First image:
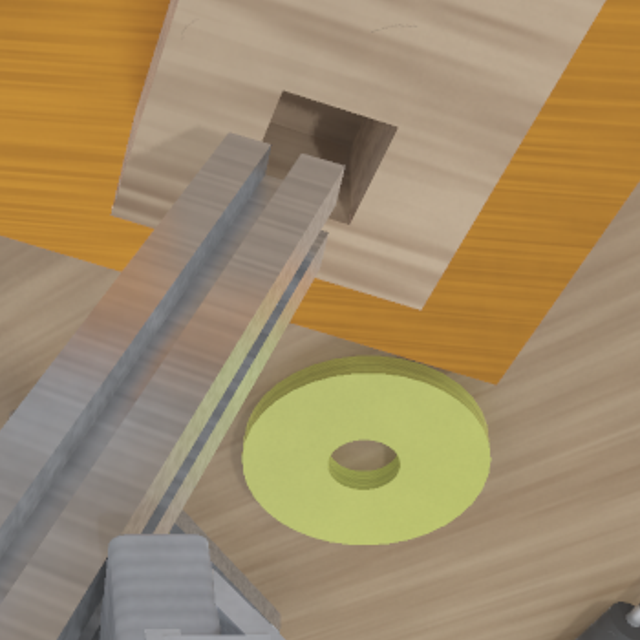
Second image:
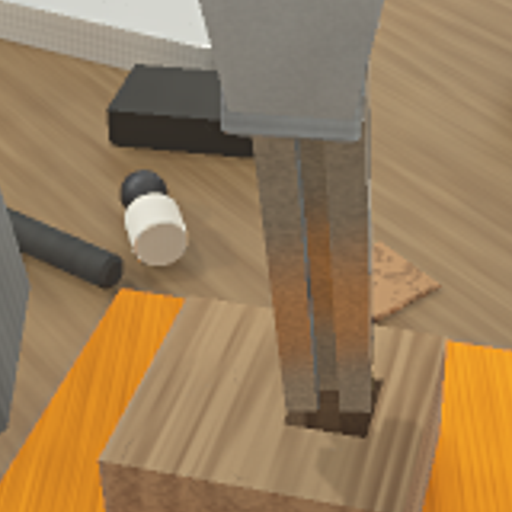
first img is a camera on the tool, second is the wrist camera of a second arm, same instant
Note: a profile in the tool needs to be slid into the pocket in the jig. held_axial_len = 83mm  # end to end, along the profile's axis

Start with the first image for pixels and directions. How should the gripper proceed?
Swing the profile's tail end 16° right and 3° away from the camera, pivoting on its leading end. Twist it 11° clockwise, as seen from its tail end. Move the profile 0.5 cm right and 0.1 cm away from the camera. Then guide it straight in.
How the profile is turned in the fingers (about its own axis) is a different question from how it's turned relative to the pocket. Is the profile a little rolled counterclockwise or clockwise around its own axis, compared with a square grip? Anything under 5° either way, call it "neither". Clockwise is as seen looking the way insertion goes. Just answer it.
neither
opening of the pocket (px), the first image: (317, 160)
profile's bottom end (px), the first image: (275, 202)
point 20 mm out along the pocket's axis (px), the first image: (313, 249)
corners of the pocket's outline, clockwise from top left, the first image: (282, 90), (398, 127), (349, 225), (241, 191)
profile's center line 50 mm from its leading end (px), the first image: (116, 443)
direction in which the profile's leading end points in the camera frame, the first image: [0.42, -0.65, 0.63]
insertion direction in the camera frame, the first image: [0.15, -0.74, 0.66]
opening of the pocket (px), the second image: (334, 401)
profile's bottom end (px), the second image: (330, 374)
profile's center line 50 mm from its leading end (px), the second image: (319, 198)
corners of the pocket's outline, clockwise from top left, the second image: (304, 366), (383, 379), (366, 438), (282, 423)
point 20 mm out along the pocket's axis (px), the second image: (334, 320)
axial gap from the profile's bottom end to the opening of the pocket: 1.2 cm
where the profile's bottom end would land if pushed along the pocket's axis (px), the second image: (330, 421)
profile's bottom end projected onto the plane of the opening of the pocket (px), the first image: (279, 152)
